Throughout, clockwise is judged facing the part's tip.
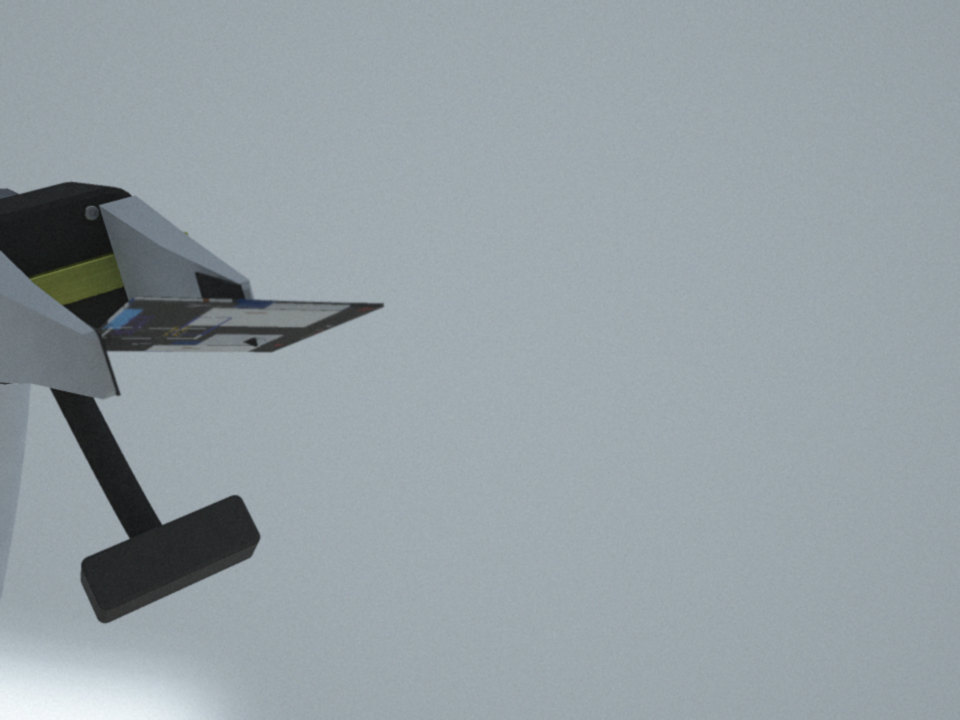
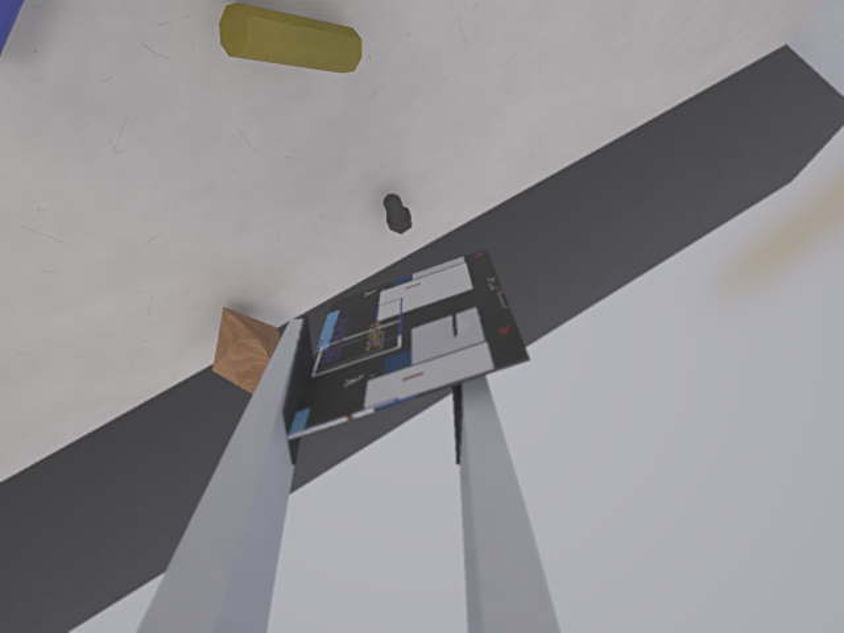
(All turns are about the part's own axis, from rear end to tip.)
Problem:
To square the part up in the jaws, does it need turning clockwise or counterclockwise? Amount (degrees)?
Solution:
Counterclockwise, 20°

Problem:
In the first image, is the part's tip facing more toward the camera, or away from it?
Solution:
Toward

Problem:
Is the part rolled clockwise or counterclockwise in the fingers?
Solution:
Clockwise
